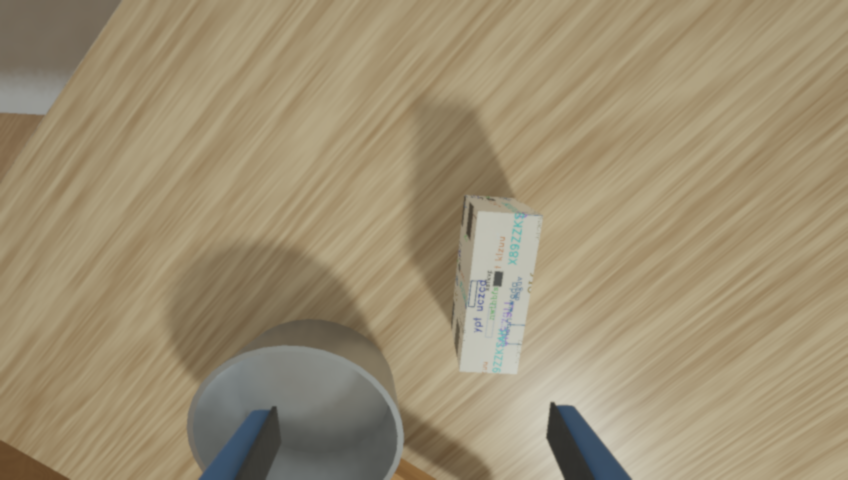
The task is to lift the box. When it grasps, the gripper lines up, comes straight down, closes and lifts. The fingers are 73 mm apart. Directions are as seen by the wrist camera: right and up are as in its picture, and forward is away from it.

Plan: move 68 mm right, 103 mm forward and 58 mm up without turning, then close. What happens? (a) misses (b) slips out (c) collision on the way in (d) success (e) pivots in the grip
c

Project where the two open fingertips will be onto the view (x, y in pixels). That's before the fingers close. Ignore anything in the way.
(475, 224) and (605, 224)

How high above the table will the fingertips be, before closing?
23 mm
